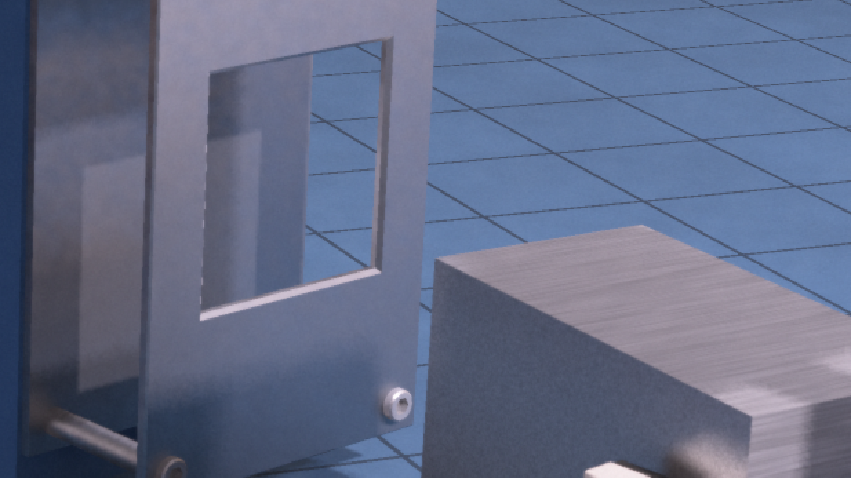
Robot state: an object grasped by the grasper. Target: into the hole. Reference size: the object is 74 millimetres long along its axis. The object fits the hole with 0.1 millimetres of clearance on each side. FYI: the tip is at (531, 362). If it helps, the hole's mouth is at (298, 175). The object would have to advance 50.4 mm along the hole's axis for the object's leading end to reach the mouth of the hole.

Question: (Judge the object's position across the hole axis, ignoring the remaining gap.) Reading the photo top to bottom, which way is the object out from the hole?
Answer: Toward the bottom

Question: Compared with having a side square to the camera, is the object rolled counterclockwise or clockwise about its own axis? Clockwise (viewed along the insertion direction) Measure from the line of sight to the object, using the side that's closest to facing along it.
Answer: Counterclockwise

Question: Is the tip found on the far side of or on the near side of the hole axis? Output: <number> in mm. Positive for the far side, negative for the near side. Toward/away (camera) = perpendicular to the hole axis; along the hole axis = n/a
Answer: 11.8

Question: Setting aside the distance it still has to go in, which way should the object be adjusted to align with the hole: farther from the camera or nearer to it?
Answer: Nearer

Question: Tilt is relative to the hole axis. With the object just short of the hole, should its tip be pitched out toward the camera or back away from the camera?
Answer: Out toward the camera

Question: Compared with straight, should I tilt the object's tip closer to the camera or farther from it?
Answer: Closer to the camera.

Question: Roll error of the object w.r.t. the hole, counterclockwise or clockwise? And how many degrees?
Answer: 0 deg

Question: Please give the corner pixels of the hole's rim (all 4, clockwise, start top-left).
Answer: (212, 75), (390, 41), (378, 269), (204, 314)

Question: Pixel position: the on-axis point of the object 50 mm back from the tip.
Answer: (739, 471)

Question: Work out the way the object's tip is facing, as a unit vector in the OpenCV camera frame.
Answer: [-0.52, -0.25, 0.82]

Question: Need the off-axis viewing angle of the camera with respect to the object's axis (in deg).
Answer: 43 deg

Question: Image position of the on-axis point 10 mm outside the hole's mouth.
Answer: (340, 189)

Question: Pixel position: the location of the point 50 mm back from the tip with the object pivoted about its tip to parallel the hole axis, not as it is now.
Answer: (784, 455)

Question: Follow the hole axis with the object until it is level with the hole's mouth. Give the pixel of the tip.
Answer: (311, 281)

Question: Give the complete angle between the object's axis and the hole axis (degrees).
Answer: 11 deg
